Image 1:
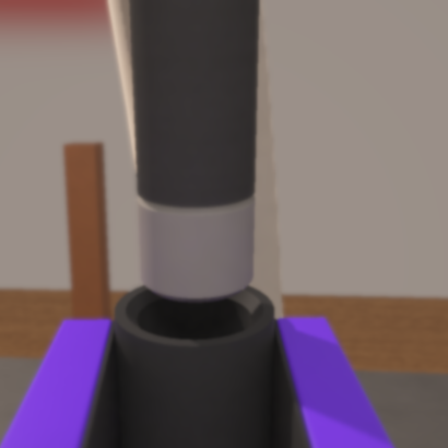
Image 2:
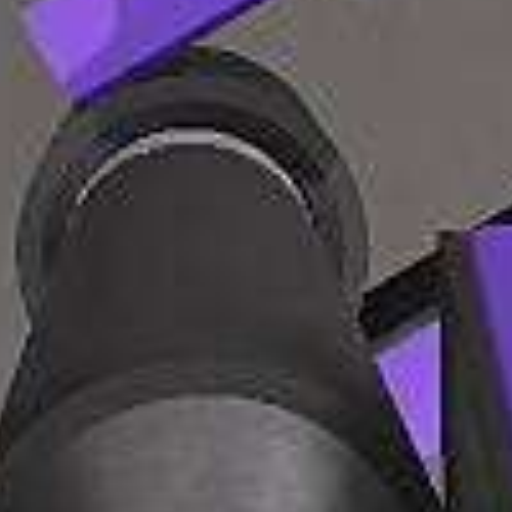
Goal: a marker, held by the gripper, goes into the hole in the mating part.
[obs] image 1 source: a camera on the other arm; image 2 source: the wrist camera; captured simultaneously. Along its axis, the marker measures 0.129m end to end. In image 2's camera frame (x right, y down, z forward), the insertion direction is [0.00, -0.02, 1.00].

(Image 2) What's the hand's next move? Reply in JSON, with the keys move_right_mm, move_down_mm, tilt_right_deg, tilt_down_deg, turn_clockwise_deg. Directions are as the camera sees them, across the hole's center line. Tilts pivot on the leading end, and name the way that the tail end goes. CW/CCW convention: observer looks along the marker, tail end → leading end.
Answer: {"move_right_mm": 0.2, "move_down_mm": 0.3, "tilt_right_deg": 0, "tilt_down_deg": 0, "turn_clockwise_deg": 0}
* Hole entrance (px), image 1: (194, 307)
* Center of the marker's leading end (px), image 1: (196, 281)
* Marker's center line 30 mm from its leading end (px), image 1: (194, 53)
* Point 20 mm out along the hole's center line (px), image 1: (192, 166)
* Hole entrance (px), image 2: (192, 251)
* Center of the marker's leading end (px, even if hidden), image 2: (189, 253)
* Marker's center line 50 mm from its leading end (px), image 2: (194, 360)
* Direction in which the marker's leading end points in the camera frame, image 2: [0.00, -0.02, 1.00]
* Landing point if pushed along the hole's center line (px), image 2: (189, 246)
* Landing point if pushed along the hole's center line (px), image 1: (197, 307)
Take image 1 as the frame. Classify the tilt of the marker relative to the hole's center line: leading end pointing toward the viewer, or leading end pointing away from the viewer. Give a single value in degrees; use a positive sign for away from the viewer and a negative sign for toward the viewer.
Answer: 0
